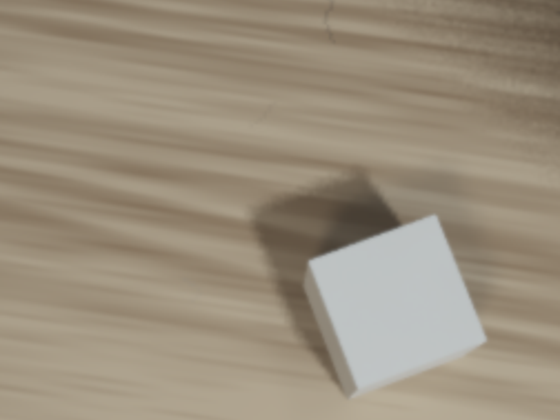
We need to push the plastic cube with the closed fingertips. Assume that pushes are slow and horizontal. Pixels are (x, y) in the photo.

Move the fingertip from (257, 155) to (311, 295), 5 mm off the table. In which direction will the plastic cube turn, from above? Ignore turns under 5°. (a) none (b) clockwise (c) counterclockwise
c
